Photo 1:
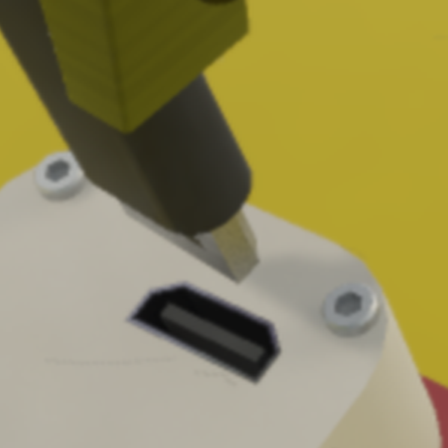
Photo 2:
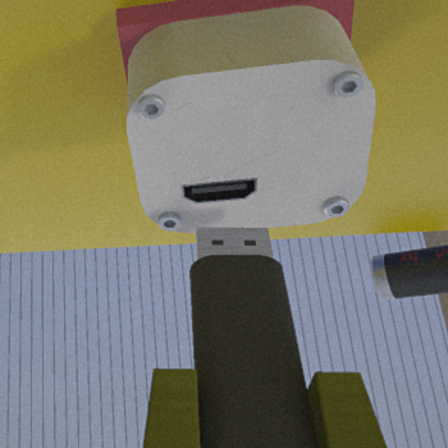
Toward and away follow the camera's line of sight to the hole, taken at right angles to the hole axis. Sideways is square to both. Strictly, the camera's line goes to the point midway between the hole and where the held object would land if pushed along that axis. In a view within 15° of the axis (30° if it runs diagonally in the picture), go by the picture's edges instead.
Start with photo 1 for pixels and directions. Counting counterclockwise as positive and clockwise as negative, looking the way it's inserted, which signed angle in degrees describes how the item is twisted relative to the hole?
-6°
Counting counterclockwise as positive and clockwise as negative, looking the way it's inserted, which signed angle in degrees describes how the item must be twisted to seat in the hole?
6°
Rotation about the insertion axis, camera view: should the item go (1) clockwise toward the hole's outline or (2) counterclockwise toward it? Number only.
2
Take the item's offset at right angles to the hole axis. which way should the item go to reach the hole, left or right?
left
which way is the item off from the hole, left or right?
right
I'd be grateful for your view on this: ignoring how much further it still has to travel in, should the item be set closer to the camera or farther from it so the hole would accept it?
closer
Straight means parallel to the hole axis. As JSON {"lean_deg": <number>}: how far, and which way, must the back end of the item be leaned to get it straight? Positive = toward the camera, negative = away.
{"lean_deg": -2}
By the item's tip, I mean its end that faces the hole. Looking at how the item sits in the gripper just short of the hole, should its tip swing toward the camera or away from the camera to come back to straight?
Its tip should swing 2° toward the camera.
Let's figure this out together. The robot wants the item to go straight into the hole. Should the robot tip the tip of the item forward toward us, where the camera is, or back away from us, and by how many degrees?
Forward toward us, 2 degrees.
